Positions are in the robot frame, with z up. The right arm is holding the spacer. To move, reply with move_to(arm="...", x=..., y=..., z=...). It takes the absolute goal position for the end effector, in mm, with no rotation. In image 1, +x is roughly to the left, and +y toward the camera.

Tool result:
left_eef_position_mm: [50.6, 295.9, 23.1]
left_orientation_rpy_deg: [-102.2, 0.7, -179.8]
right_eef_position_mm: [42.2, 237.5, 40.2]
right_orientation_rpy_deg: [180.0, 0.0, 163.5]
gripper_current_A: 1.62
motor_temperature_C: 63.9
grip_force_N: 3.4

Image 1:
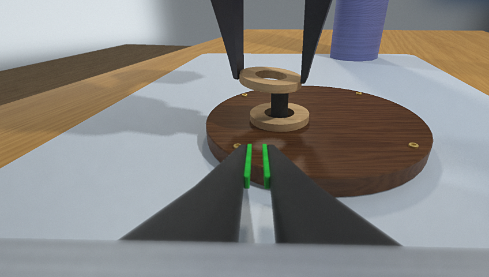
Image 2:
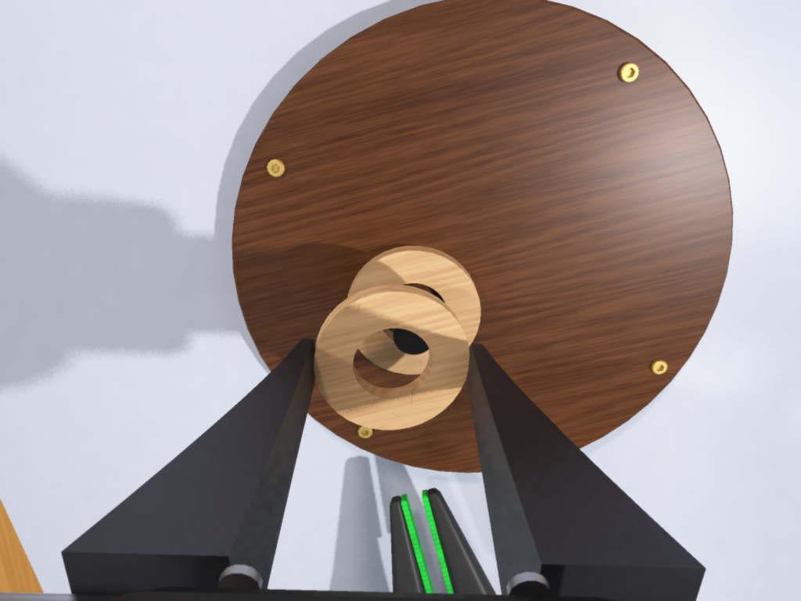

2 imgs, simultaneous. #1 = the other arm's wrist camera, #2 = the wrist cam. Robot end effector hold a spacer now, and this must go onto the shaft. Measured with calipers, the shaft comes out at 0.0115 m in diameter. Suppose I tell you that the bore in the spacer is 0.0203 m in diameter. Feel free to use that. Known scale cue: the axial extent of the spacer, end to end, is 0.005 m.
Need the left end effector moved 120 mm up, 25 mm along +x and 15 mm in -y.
move_to(arm="left", x=75.6, y=280.9, z=143.1)
